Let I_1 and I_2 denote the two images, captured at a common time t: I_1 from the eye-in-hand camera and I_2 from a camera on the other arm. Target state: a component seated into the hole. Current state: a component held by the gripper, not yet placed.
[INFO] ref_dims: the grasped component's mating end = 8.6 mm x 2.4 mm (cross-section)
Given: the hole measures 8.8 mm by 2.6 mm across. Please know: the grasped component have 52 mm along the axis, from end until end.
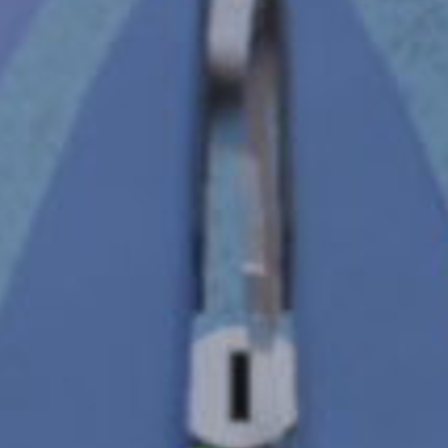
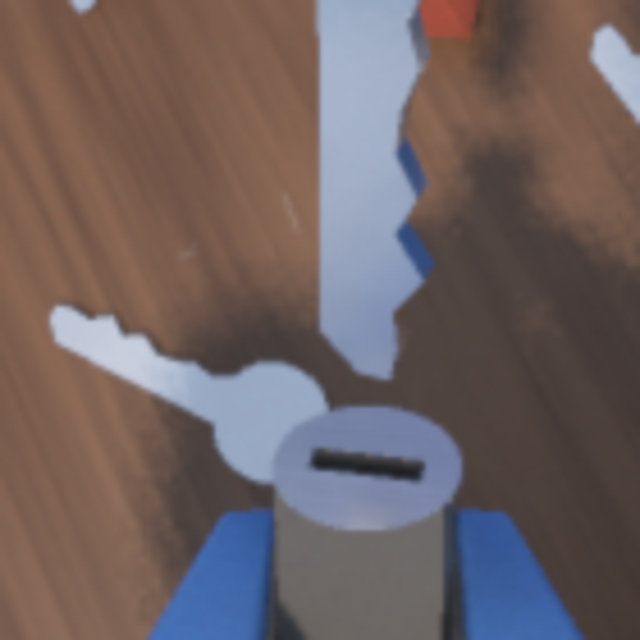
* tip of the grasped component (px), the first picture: (262, 343)
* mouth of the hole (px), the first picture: (239, 384)
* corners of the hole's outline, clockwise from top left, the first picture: (228, 349), (251, 349), (251, 422), (227, 422)
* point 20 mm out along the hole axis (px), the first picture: (239, 257)
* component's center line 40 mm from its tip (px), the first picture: (246, 66)
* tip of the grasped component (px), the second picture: (379, 366)
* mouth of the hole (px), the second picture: (366, 465)
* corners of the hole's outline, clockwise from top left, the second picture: (314, 447), (426, 461), (421, 483), (307, 469)
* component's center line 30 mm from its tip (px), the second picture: (384, 8)
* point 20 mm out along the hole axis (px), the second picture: (365, 240)
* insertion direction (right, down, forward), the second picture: [0.01, 0.90, 0.43]
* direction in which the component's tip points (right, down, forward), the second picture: [-0.01, 0.88, 0.47]
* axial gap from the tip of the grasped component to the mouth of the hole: 7.4 mm
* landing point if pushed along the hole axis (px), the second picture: (379, 445)
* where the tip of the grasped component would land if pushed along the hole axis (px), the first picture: (262, 388)

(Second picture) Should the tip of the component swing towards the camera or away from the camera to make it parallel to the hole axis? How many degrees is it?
towards, 3 degrees

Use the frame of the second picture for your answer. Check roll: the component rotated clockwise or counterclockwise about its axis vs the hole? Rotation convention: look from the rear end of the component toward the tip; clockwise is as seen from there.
clockwise

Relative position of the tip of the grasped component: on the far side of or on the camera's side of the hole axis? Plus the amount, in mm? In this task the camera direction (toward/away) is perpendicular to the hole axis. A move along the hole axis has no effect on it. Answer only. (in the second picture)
far side, 2.4 mm

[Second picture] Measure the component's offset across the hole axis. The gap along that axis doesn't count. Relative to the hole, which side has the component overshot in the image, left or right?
Right

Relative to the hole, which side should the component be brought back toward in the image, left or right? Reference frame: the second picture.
Left
